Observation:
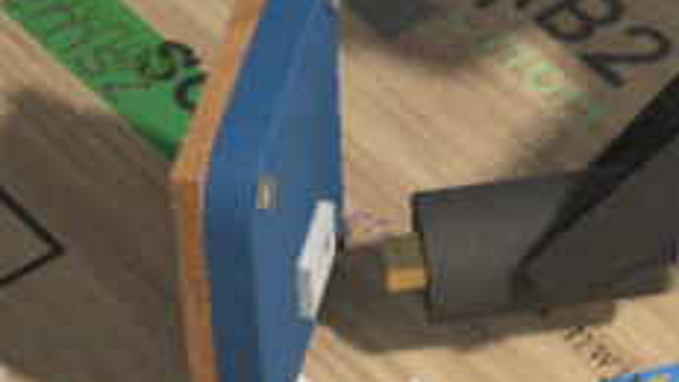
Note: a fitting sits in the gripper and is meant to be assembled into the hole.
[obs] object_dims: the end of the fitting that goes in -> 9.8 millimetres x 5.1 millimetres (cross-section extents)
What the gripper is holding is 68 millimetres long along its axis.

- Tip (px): x=384, y=263
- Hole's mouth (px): x=323, y=260
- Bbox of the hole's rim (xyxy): [316, 229, 330, 292]
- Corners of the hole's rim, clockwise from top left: x=329, y=229, x=330, y=252, x=317, y=292, x=316, y=269
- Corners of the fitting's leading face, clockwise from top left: x=380, y=238, x=387, y=272, x=388, y=289, x=381, y=255
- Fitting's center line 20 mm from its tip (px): x=485, y=250
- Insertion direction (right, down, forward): [-0.98, -0.16, 0.09]
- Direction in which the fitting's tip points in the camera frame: [-0.98, 0.15, -0.10]
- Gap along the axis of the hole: 0.0123 m
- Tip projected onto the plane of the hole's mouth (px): x=323, y=254
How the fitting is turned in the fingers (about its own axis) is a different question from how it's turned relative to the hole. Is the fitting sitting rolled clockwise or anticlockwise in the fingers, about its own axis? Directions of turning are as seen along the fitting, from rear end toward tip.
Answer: Anticlockwise
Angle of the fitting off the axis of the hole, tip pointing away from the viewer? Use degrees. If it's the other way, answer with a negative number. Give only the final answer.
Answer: -14
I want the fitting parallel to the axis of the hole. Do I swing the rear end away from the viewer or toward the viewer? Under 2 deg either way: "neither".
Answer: Toward
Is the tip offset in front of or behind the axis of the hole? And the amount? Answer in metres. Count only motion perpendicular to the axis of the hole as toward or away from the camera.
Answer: Can't tell exactly from this view: probably between 0.0110 m in front and 0.0030 m behind. I'd look again from closer, or from another side.
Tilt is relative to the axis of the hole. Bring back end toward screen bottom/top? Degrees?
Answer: Toward screen bottom, 16°
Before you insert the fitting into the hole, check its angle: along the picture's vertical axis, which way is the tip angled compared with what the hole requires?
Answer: Down
